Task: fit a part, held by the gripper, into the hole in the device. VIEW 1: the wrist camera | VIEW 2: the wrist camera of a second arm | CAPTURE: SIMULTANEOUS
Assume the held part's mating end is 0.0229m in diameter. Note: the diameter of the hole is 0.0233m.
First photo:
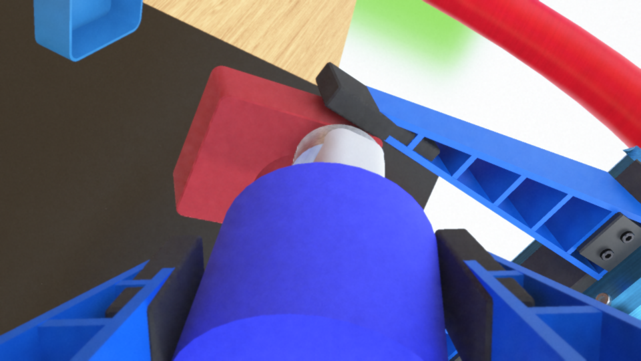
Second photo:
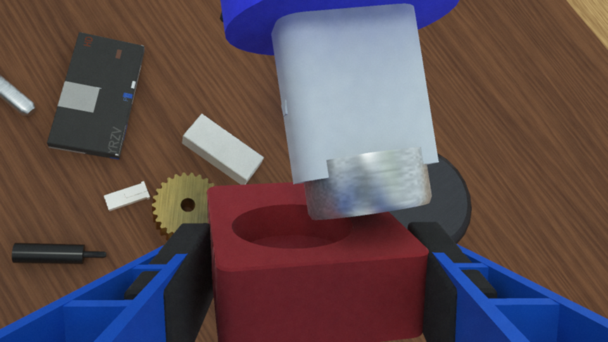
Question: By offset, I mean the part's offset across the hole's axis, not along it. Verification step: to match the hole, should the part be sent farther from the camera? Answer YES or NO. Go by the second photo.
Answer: YES
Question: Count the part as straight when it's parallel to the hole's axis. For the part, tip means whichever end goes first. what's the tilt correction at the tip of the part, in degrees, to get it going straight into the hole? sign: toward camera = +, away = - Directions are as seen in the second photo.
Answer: -17.5°
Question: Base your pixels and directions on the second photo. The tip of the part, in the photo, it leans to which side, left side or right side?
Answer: right
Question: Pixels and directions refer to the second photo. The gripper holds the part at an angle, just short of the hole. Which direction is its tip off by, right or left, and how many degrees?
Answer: Right, 10.0 degrees
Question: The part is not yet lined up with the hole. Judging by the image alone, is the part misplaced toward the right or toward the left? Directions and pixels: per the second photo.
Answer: Toward the right
